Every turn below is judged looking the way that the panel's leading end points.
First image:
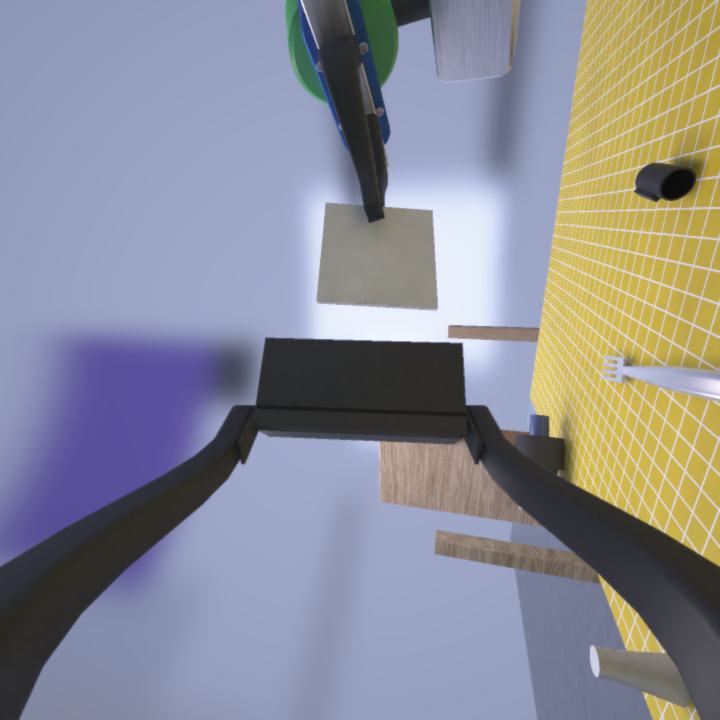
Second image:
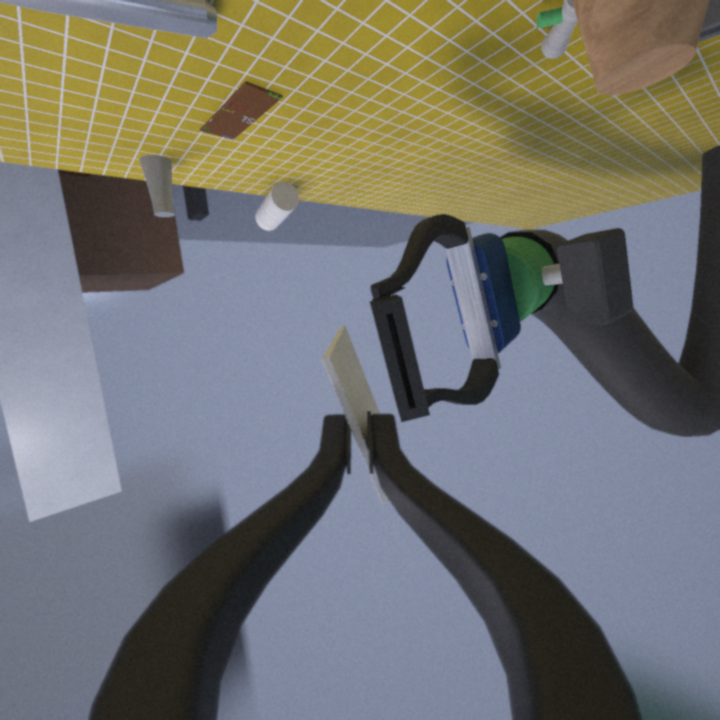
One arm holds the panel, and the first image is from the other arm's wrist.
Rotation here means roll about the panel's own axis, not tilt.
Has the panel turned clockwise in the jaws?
No

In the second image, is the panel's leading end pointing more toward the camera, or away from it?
Away

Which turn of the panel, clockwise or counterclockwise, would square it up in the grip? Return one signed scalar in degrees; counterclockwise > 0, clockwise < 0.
-20
